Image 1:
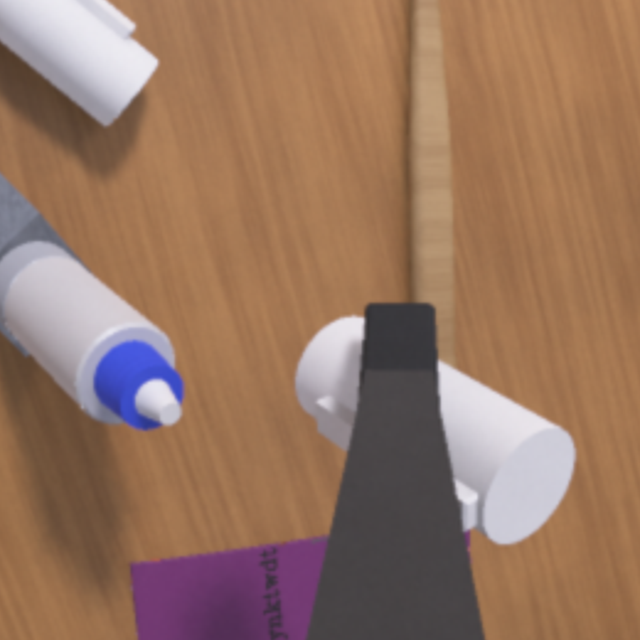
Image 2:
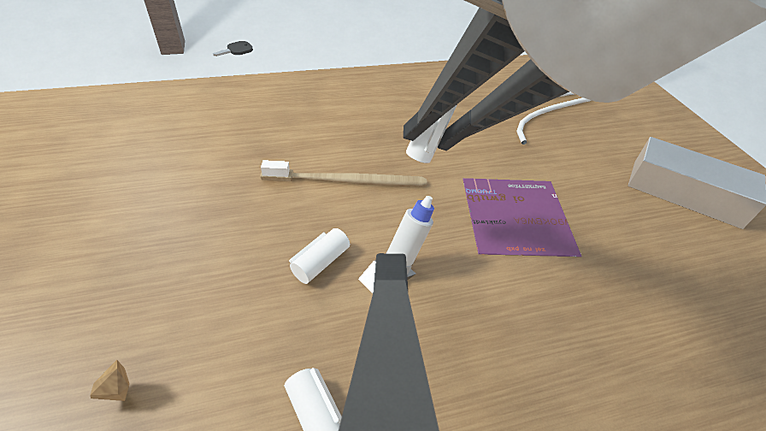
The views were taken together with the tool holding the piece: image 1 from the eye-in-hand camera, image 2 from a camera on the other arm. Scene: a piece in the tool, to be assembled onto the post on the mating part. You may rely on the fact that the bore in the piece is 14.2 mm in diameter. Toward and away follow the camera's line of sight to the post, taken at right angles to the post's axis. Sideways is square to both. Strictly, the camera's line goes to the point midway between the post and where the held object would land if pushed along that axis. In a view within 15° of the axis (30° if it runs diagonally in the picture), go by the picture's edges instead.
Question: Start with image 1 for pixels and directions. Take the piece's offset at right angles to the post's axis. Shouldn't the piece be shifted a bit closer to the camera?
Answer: Yes
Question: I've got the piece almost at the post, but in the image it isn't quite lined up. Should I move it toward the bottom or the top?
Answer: bottom
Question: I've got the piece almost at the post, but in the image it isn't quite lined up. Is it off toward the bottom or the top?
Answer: top
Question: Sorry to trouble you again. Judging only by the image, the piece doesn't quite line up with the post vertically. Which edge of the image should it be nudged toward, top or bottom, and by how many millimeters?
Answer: Bottom, 22.4 mm
